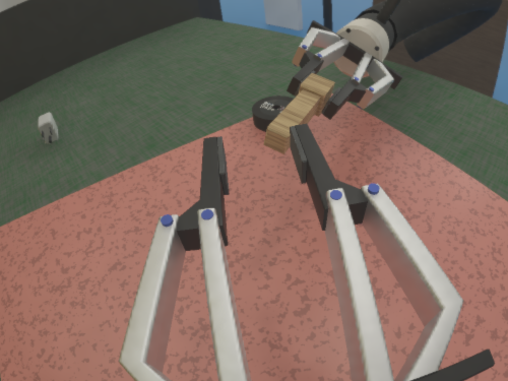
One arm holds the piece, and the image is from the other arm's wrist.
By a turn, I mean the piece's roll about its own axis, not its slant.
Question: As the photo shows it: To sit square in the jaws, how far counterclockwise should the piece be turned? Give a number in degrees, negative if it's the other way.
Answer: -11
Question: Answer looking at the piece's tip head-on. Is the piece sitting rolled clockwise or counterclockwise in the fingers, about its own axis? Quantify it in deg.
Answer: 11° counterclockwise
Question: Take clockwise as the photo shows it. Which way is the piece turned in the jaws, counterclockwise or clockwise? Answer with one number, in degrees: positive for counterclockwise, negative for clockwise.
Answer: 11
